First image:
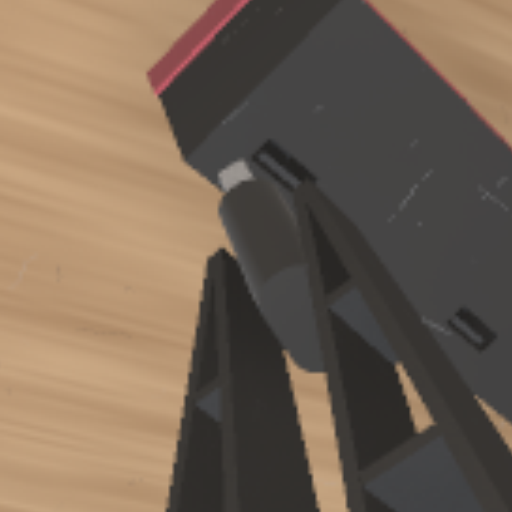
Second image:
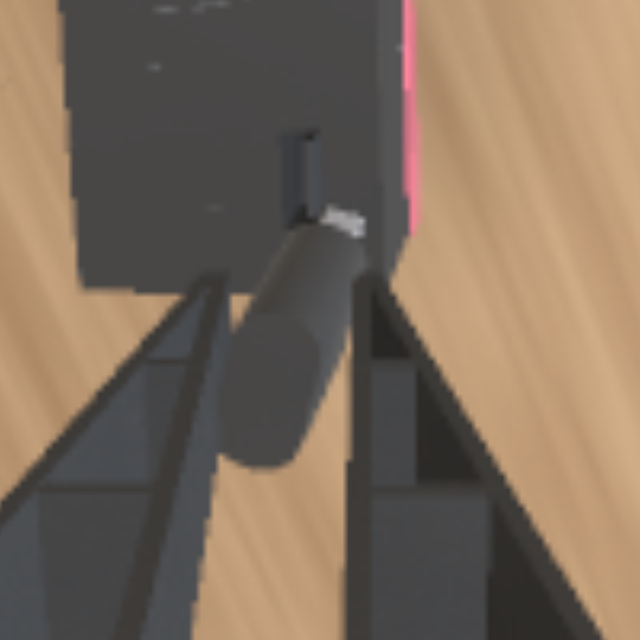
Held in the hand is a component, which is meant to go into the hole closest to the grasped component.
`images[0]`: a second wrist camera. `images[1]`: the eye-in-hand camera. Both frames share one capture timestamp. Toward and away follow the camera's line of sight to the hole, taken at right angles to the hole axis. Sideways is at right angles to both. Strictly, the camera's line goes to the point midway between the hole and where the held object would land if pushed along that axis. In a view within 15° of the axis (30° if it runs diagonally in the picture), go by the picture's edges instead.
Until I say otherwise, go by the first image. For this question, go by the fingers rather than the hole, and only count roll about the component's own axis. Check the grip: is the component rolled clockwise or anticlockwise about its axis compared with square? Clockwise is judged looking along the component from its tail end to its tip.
Clockwise
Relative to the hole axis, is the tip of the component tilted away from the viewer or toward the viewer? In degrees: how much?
4° away
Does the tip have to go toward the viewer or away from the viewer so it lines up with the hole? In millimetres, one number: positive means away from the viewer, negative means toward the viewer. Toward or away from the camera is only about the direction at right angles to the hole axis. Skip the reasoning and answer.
+4.7
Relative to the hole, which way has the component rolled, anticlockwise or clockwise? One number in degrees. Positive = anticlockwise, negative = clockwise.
-16
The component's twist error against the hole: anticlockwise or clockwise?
The twist error is clockwise.
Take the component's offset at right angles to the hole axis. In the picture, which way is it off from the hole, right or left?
left
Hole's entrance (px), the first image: [284, 168]
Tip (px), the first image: [247, 194]
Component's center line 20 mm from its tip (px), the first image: [276, 253]
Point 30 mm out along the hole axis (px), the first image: [336, 264]
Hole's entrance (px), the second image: [301, 181]
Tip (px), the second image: [334, 258]
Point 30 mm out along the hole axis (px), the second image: [256, 251]
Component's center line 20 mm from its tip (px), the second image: [301, 323]
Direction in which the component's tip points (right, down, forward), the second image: [0.16, -0.30, 0.94]
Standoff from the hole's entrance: 9.5 mm
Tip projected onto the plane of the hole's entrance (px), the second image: [345, 236]
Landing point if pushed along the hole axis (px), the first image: [234, 166]
